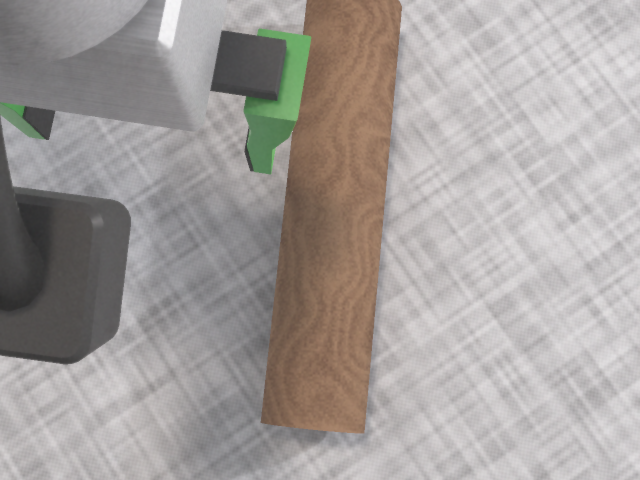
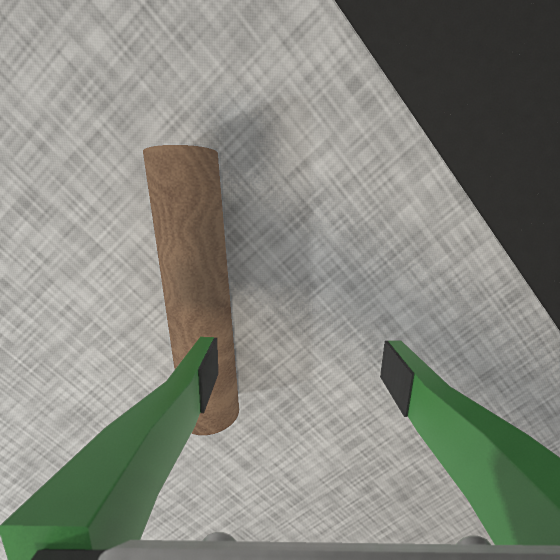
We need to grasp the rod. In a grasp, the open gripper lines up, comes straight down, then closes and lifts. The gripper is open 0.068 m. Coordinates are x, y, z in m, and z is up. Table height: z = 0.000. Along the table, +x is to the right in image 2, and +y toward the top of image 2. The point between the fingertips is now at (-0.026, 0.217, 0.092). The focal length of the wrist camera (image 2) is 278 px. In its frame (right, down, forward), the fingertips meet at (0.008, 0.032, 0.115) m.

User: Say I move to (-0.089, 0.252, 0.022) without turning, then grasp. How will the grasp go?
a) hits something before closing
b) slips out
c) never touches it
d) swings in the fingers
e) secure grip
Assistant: e
